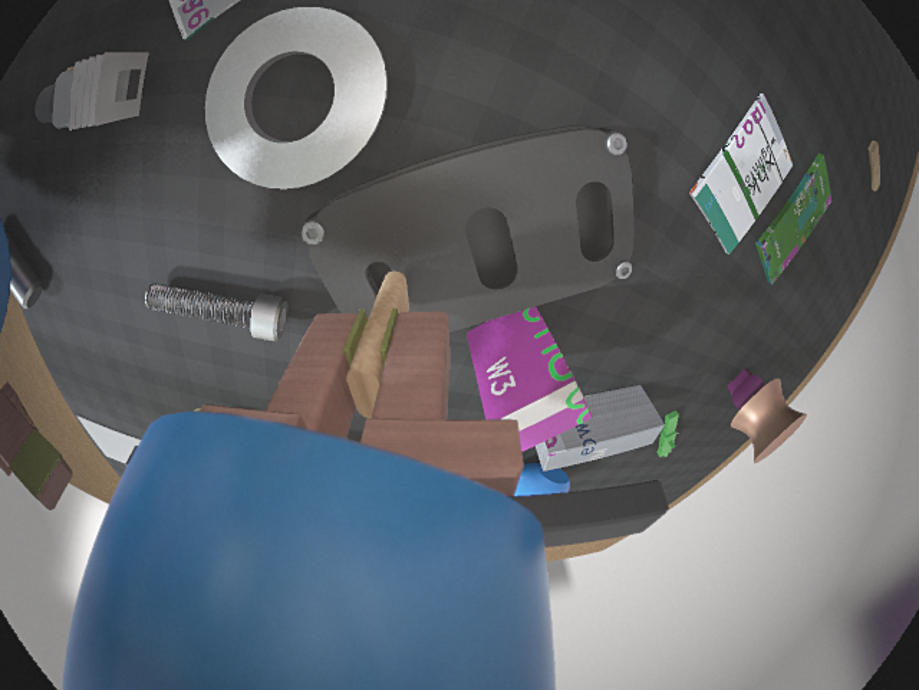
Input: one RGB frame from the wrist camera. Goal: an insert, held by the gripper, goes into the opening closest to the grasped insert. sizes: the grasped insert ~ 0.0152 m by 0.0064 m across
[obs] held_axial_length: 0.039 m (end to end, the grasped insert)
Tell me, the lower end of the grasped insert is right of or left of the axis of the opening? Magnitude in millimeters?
3.8 mm right
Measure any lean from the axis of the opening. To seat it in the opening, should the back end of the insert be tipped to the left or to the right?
right
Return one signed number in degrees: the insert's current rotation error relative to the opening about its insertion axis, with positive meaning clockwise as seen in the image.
15.5
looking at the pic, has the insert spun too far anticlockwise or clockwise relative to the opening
clockwise
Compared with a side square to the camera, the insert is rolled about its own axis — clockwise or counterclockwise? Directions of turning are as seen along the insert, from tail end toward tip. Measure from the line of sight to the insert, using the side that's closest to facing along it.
counterclockwise
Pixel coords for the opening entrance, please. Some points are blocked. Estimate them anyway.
(385, 286)
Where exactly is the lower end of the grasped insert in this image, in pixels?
(397, 294)
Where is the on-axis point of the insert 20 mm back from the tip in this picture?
(383, 336)
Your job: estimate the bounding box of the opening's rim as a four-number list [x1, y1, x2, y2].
[367, 263, 402, 307]
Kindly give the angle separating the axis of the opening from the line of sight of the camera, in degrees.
29.6
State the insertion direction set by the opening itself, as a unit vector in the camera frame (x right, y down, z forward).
[-0.13, -0.64, 0.76]
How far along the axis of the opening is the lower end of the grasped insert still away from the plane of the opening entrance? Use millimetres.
4.2 mm
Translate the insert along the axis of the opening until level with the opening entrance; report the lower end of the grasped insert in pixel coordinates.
(397, 287)
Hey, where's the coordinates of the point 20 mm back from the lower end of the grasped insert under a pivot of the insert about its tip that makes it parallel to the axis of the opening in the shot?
(394, 336)
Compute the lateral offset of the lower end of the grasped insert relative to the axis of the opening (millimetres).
3.8
